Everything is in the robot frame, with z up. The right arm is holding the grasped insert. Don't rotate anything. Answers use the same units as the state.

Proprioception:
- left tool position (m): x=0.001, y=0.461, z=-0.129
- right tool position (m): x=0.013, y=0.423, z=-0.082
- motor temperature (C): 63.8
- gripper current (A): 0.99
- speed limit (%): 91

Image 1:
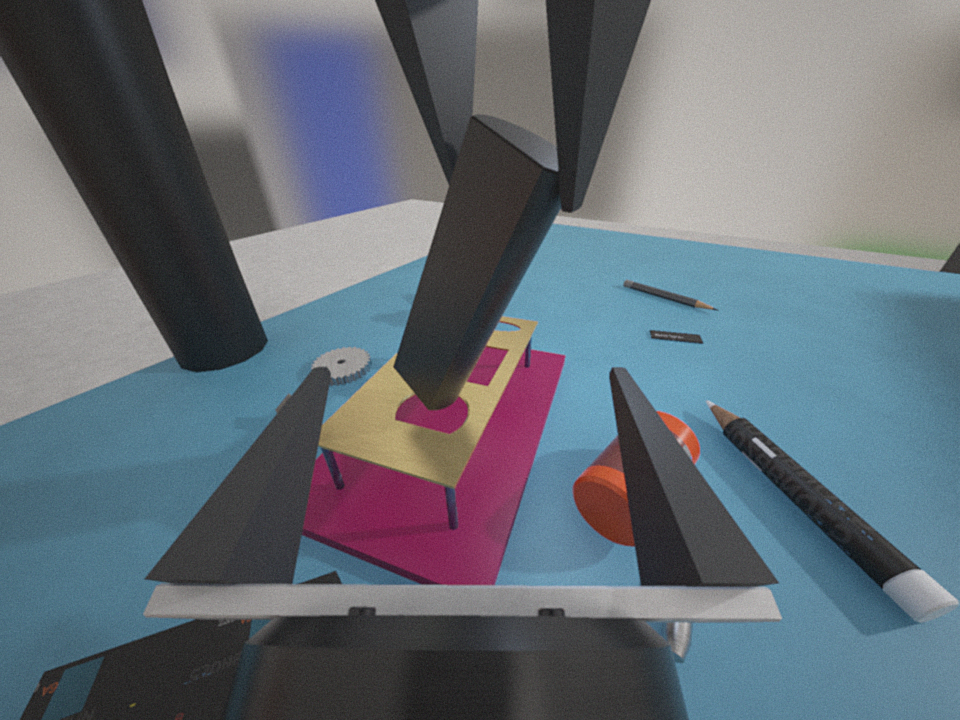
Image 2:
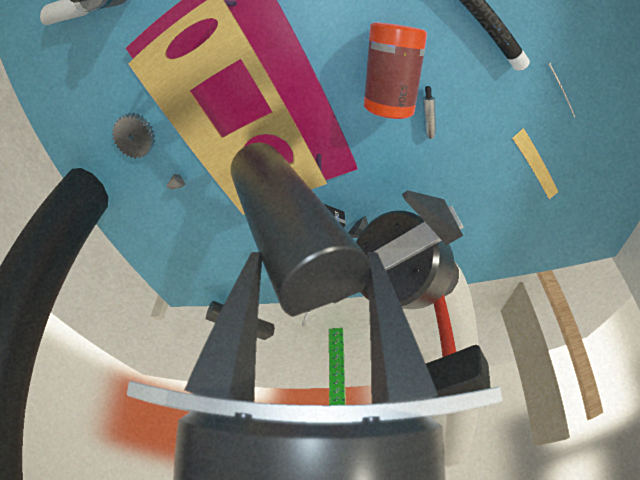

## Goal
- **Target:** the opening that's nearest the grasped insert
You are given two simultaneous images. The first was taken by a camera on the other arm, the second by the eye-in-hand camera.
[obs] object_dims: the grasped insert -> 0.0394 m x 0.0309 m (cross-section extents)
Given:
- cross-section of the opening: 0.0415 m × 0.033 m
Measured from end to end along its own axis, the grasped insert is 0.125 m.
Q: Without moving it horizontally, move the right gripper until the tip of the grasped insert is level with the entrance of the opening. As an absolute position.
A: x=0.013, y=0.423, z=-0.099
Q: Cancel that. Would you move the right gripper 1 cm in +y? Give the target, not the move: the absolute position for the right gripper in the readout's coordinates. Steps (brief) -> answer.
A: Now at x=0.013, y=0.423, z=-0.082
Move by x=0.000, y=0.010, z=0.000
x: 0.013 + 0.000 = 0.013
y: 0.423 + 0.010 = 0.433
z: -0.082 + 0.000 = -0.082
Answer: x=0.013, y=0.433, z=-0.082
